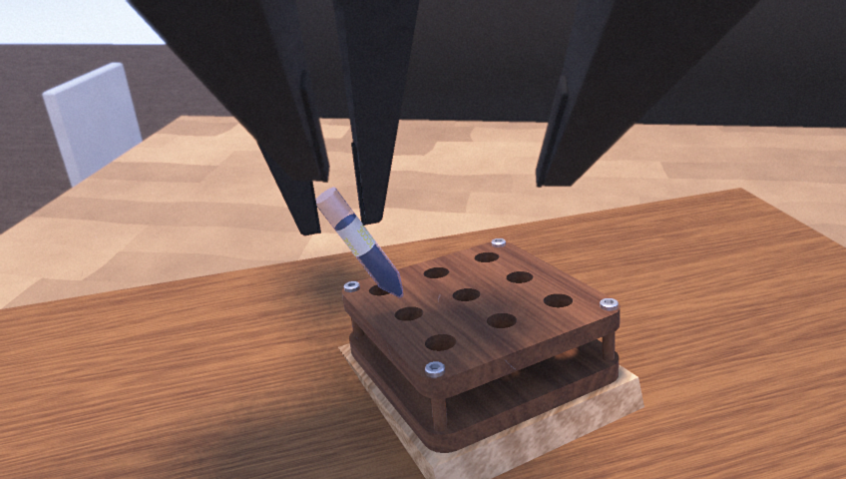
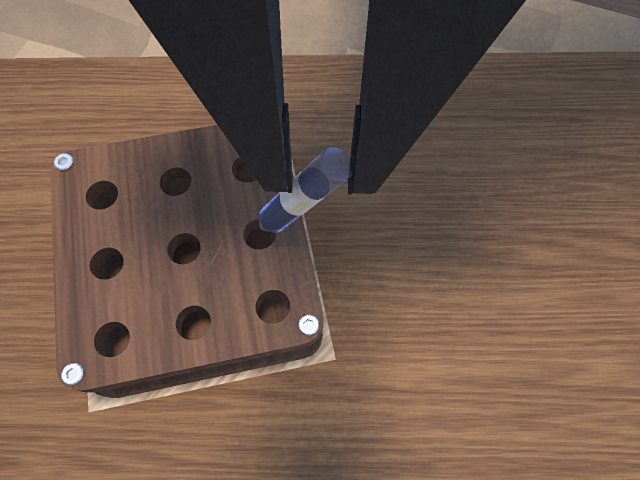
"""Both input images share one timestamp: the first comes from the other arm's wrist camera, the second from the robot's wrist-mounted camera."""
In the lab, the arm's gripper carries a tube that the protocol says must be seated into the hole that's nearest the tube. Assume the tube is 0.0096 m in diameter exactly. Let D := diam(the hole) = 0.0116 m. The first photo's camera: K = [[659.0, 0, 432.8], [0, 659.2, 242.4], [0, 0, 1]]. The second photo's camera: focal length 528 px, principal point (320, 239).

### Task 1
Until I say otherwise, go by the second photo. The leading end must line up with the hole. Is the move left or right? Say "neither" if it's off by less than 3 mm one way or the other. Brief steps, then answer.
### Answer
Leading end at (263, 227), hole at (259, 234)
Gap along the axis ≈ 8.1 mm
Pushed straight in, it lands at (265, 235)
Its miss has a component of 5.1 px right
Scale that way ≈ 2.87 px/mm
Offset = 5.1 / 2.87 = 1.8 mm
Answer: neither
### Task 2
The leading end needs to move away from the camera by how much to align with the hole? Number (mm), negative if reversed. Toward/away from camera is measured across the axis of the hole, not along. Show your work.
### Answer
The second photo: leading end at (263, 227), hole at (259, 234)
The first photo: leading end at (401, 295), hole at (408, 313)
Let g be the gap along the axis, d the offset away from the second photo's camera, and s the offset to the right in the second photo
s ≈ 1.8 mm
In the second photo it looks 1.9 mm out along the axis: 0.38 g + 0.92 d - 0.01 s = 1.9
In the first photo it looks 7.3 mm out along the axis: 0.88 g - 0.43 d - 0.21 s = 7.3
Solving: g = 8.1 mm, d = -1.3 mm
Answer: 1.3
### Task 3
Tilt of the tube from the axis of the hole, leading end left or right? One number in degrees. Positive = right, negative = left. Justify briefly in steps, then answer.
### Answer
Leading end at (263, 227)
50 mm back along its center line: (334, 165)
If it were straight, that would be at (243, 150)
The difference has a component of 84.9 px right
At about 3.95 px/mm, that's 84.9 / 3.95 = 21.5 mm
Its back end leans asin(21.5 / 50) = 25° that way, so its leading end points left
Answer: -25
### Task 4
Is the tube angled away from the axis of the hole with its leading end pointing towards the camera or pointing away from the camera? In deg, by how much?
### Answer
Away, 9 degrees
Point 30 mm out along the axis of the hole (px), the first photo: (400, 244)
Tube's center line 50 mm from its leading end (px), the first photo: (326, 197)
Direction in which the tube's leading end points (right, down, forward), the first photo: [0.52, 0.74, 0.42]
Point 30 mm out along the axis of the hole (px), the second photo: (249, 196)
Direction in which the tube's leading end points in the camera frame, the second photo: [-0.46, 0.29, 0.84]
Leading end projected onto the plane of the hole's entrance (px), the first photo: (403, 313)
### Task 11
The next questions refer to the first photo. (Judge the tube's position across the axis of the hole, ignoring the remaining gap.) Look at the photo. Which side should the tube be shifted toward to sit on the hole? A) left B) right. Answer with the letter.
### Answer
B
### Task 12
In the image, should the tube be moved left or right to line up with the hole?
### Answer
Right
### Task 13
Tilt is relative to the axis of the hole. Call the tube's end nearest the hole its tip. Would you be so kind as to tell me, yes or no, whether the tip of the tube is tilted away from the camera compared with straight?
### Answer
Yes
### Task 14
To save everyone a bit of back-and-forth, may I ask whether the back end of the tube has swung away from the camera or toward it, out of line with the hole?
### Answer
Toward
